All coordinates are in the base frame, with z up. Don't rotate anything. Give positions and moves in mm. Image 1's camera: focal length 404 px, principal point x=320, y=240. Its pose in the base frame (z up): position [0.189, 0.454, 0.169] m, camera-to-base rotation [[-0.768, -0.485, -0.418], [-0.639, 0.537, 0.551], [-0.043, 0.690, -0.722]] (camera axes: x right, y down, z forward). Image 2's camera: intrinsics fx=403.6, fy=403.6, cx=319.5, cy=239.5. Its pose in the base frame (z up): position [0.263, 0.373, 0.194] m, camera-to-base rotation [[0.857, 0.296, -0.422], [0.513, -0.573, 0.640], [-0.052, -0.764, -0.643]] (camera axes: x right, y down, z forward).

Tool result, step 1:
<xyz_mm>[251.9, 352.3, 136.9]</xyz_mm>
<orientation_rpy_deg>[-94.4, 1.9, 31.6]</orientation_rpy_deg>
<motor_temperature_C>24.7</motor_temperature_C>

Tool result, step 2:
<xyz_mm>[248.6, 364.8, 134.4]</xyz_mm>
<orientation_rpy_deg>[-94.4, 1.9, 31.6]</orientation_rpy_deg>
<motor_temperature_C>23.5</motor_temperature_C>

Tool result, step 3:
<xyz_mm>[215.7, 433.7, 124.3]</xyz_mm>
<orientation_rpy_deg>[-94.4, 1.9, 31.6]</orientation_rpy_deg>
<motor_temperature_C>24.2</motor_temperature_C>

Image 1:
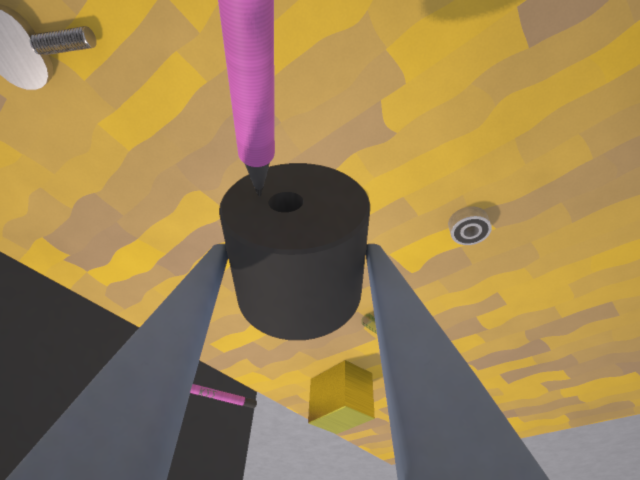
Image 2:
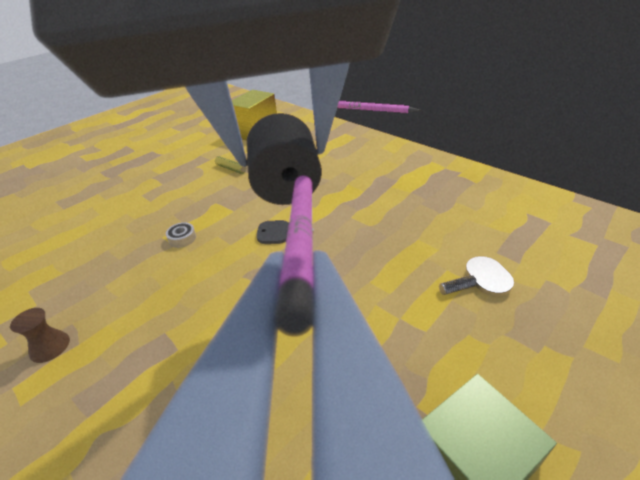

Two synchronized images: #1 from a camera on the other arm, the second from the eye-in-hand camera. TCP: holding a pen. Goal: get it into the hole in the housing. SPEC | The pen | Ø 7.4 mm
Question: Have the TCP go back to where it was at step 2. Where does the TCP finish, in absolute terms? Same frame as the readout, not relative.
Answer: [248.6, 364.8, 134.4]

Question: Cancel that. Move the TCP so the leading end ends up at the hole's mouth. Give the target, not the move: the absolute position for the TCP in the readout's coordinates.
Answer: [210.6, 429.6, 126.3]
